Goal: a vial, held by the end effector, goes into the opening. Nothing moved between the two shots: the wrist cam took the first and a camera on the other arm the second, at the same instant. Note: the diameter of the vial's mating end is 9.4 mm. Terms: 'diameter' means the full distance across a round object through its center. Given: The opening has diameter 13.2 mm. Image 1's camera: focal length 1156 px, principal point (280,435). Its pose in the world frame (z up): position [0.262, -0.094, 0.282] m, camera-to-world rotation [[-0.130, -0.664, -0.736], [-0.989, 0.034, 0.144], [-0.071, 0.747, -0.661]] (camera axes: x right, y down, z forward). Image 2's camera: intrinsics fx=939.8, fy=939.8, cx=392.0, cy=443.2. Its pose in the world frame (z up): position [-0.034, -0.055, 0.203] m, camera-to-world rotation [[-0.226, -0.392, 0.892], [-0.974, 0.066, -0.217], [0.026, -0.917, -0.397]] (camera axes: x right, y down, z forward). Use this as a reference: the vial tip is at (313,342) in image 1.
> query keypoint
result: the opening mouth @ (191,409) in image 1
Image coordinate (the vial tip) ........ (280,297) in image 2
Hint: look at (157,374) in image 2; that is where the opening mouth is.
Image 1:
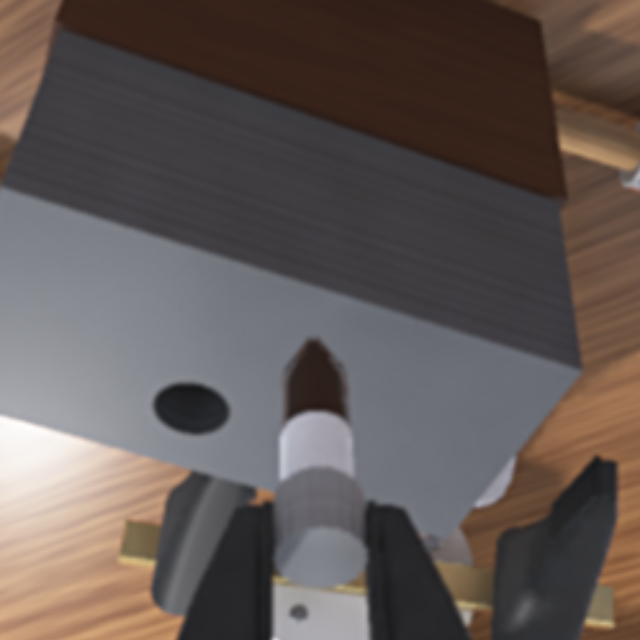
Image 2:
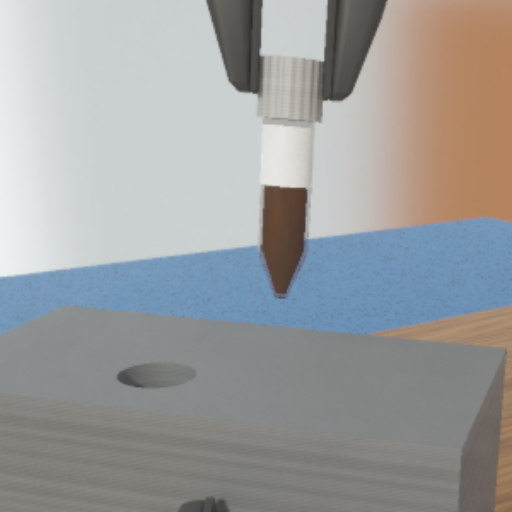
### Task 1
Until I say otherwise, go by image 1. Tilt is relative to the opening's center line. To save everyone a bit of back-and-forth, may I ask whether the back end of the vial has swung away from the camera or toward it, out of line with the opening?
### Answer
Toward
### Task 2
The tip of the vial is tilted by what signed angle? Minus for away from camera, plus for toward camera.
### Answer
-6°
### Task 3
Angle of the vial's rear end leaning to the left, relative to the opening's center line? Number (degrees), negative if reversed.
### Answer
-3
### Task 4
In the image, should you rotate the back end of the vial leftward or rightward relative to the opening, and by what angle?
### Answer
Leftward, 3°
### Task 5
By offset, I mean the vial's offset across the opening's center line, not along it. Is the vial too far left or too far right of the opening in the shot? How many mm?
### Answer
Right, 17.9 mm
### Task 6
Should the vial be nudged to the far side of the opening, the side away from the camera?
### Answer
Yes
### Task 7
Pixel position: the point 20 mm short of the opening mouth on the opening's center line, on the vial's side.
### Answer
(176,501)
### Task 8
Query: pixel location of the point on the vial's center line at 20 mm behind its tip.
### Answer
(316,433)
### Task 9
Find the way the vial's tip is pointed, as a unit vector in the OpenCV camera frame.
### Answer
[0.00, -0.69, 0.73]
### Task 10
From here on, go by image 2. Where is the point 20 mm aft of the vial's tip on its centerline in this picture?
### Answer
(285,190)
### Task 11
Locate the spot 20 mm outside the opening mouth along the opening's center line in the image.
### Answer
(147,257)
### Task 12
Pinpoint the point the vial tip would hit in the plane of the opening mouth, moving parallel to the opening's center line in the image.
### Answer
(281,333)
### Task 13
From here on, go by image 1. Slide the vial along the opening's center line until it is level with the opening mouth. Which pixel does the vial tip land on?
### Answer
(315,310)
